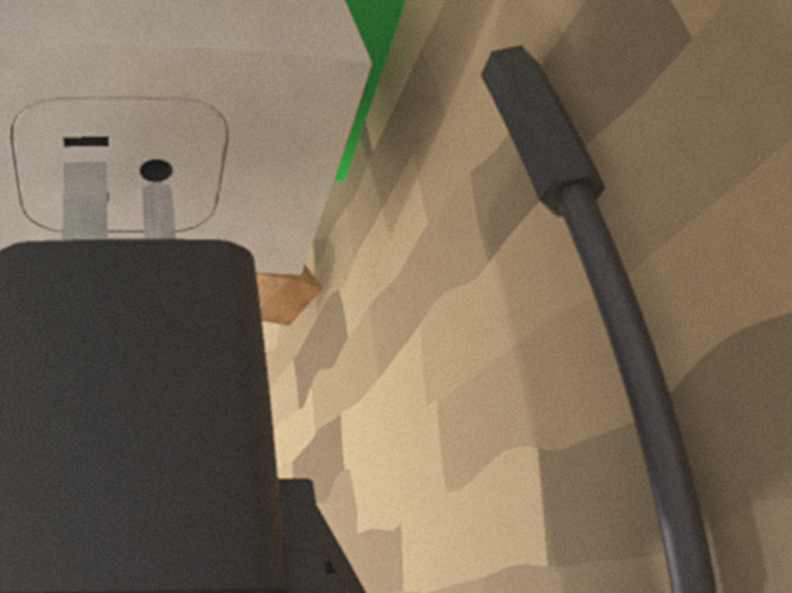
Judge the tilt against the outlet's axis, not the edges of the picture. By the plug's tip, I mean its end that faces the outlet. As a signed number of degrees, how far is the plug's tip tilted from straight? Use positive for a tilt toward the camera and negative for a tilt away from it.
+4°
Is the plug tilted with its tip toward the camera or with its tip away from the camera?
It's tilted 4° with its tip toward the camera.
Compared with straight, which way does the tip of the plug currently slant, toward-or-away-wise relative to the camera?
Toward the camera
